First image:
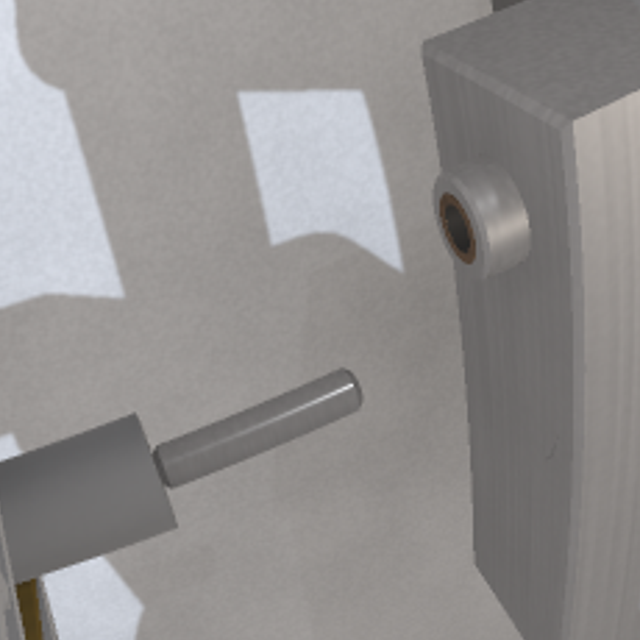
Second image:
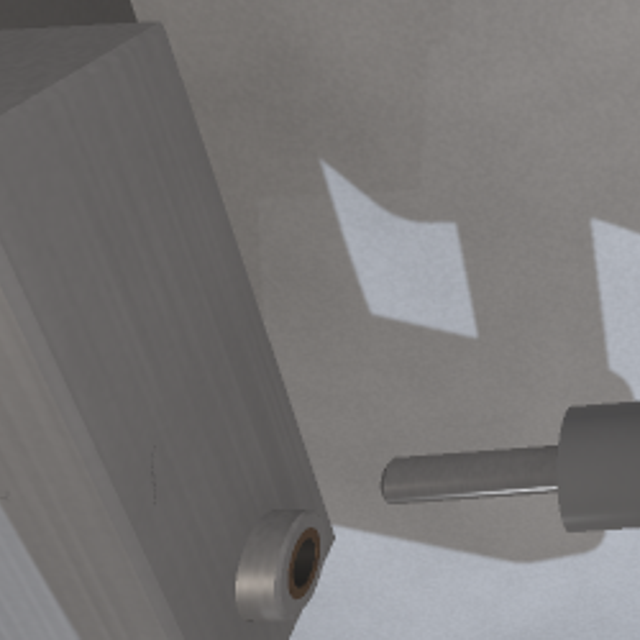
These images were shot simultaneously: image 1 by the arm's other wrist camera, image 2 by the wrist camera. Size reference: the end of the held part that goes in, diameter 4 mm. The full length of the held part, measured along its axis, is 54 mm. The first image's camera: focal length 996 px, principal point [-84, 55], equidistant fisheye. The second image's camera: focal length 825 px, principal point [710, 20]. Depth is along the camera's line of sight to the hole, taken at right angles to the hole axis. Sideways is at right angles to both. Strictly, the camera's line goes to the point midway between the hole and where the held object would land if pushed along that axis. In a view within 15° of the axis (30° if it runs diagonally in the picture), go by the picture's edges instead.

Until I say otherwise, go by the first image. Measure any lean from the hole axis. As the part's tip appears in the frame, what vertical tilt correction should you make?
Tip tilted down

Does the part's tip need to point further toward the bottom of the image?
Yes

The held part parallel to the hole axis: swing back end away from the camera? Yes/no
no

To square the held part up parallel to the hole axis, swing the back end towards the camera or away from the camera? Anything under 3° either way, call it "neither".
neither

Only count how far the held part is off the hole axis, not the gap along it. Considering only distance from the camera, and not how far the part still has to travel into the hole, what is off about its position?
It is too far from the camera

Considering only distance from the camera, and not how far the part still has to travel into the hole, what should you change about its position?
Move it closer to the camera
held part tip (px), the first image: [356, 386]
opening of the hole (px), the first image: [457, 228]
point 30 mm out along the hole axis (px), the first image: [109, 362]
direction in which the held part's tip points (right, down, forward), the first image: [0.92, -0.37, -0.09]
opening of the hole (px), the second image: [304, 562]
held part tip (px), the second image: [387, 481]
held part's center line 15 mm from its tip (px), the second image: [540, 469]
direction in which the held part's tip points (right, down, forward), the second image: [-0.99, 0.11, 0.06]
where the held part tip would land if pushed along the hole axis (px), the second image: [276, 484]
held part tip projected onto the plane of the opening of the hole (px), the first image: [469, 337]

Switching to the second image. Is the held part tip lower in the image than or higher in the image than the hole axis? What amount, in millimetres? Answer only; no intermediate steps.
6.7 mm higher

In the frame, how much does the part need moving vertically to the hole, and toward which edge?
6.7 mm, toward the bottom edge
